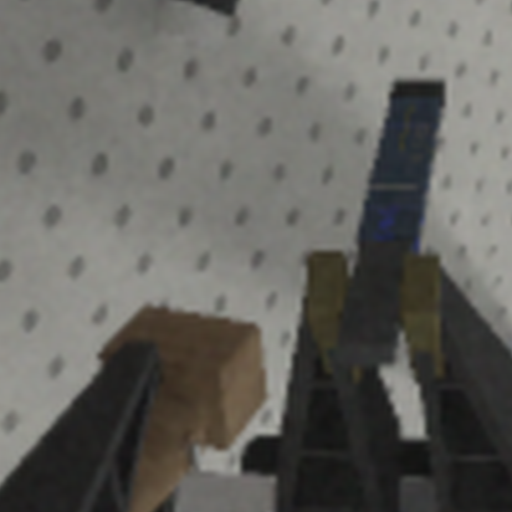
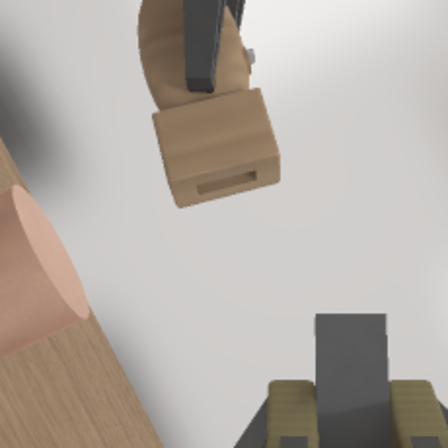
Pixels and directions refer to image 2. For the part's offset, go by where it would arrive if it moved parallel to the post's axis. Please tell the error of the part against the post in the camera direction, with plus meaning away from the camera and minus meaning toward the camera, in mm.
+17.1 mm

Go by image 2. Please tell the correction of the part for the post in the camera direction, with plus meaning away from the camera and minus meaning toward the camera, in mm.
-17.1 mm

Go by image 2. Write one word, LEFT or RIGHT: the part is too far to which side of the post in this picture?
LEFT

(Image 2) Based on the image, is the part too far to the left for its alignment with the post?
Yes

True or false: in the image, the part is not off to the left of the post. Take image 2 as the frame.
False

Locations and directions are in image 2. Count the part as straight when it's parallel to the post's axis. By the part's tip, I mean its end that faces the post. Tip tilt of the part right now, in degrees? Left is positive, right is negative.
-16°

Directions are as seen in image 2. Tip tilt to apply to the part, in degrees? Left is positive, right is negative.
+16°
